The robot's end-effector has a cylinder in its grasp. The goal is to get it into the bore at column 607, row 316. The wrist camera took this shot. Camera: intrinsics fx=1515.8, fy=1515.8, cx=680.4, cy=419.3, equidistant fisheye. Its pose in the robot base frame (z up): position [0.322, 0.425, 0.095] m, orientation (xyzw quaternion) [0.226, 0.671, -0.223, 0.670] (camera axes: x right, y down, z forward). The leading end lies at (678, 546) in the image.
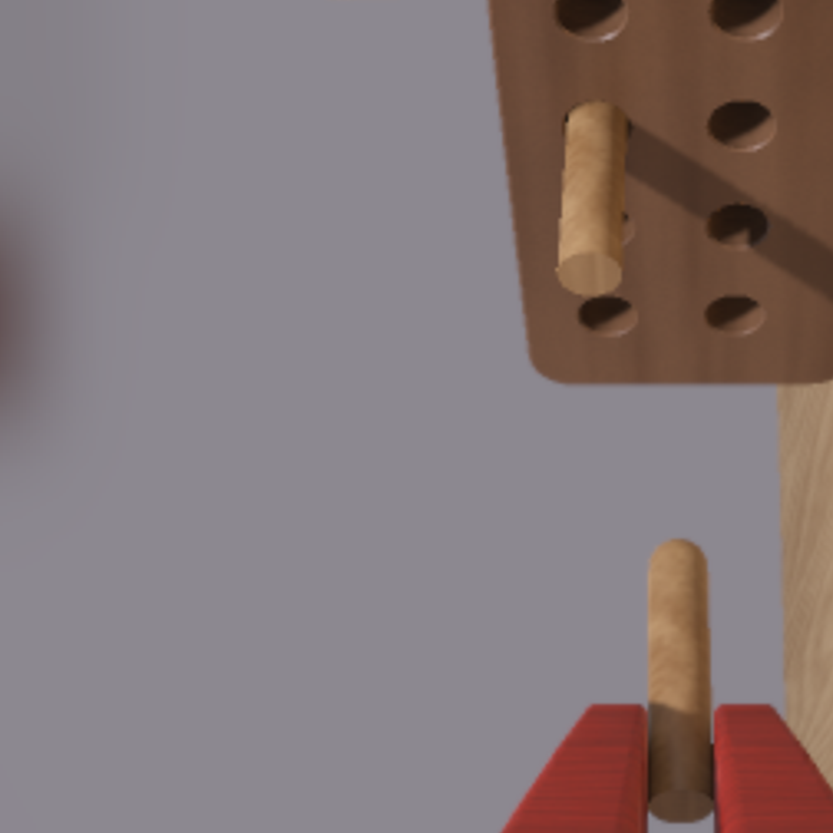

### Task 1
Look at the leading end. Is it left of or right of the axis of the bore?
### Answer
right
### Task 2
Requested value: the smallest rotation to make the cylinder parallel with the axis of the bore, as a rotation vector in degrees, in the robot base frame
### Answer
[0, 0, -8]
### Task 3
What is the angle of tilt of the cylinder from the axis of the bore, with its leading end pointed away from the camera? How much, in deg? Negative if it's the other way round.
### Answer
8.4
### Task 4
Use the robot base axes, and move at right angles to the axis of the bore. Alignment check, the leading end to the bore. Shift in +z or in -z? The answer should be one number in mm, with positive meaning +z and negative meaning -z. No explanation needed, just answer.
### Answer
10.4
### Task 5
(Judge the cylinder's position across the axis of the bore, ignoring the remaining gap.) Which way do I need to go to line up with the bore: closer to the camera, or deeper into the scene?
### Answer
Deeper into the scene.
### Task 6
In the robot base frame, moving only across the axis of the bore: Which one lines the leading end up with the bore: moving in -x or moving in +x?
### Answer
+x
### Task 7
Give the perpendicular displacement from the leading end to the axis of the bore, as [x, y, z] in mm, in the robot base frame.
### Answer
[2.1, 0.0, 10.4]
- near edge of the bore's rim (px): (607, 297)
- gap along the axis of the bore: 41.6 mm
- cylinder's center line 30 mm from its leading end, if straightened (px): (679, 754)
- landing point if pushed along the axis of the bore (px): (677, 307)
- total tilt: 8.4 degrees
